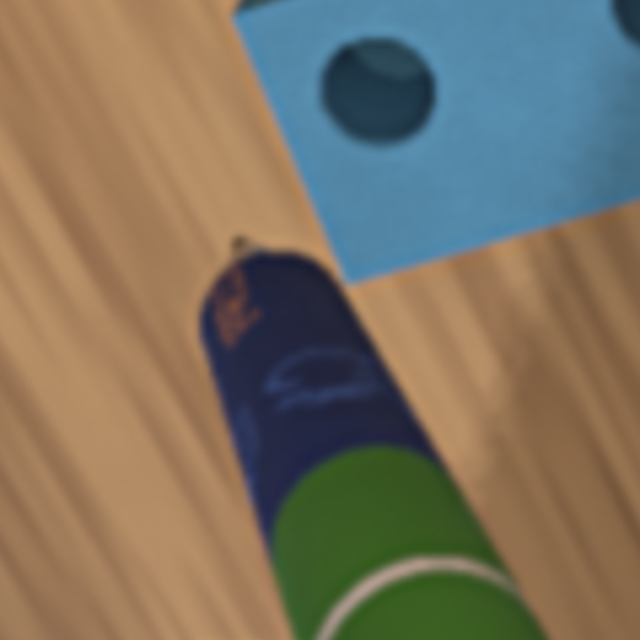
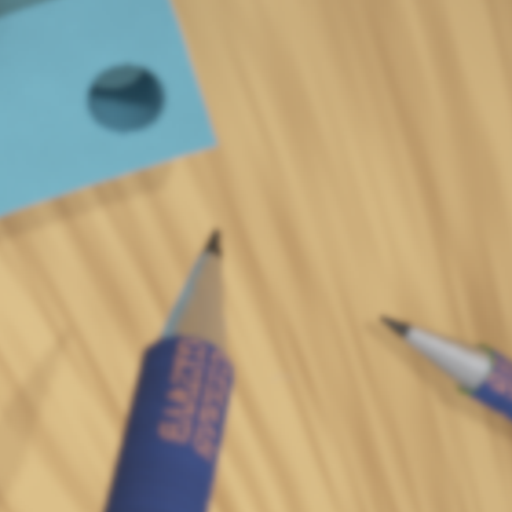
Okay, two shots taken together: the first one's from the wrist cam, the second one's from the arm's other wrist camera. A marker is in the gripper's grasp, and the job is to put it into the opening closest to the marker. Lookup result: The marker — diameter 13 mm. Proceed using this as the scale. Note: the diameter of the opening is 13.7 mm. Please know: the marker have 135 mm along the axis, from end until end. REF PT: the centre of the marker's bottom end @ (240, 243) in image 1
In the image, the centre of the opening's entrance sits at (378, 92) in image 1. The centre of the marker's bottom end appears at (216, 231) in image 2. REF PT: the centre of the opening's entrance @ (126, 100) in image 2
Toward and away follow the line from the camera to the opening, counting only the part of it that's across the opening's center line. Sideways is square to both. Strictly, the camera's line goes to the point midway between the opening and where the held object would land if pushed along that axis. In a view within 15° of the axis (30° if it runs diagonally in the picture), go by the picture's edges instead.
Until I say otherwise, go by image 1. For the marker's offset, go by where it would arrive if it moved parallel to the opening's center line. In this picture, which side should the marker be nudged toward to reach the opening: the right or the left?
It should be nudged toward the right.
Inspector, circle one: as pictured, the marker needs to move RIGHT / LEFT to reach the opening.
Right
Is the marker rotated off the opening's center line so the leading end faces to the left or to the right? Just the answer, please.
Left
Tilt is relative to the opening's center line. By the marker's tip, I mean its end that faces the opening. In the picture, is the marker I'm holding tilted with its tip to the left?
Yes
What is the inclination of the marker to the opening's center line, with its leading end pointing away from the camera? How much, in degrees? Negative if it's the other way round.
18
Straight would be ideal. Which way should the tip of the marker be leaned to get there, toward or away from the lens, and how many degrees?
Toward the lens, 18°
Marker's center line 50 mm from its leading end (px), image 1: (307, 396)
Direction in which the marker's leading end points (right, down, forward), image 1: [-0.22, -0.16, 0.96]
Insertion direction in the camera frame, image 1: [0.07, -0.37, 0.92]
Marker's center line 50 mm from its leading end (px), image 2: (160, 490)
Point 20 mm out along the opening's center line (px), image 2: (141, 148)
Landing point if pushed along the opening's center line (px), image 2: (170, 110)
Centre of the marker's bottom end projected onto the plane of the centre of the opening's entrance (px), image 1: (310, 74)
